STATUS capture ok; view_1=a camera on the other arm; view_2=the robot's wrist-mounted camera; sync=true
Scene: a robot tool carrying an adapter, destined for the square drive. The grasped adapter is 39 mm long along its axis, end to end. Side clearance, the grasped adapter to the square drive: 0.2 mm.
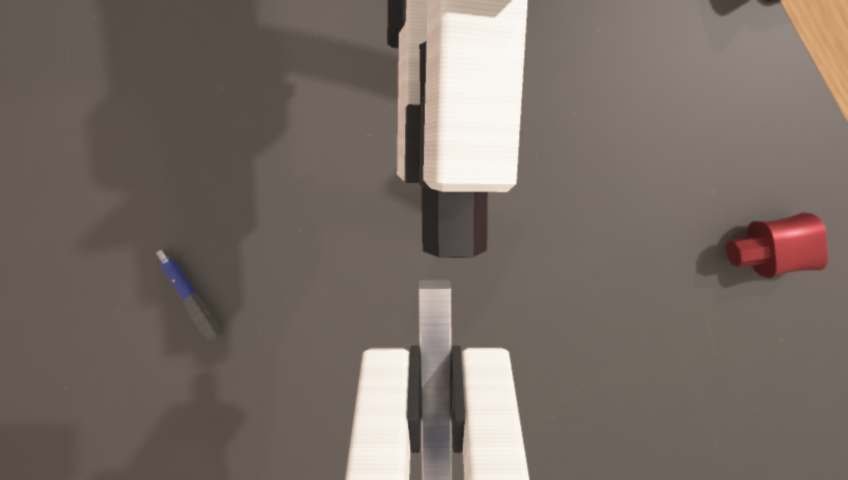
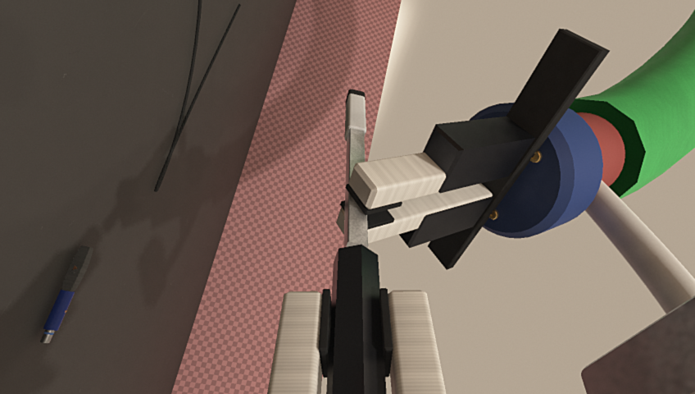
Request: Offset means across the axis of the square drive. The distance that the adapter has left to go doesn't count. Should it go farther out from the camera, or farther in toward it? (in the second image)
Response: Farther out from the camera, 4.2 mm.

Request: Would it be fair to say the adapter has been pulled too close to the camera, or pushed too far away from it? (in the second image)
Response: pulled

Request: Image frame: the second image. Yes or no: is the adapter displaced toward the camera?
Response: Yes
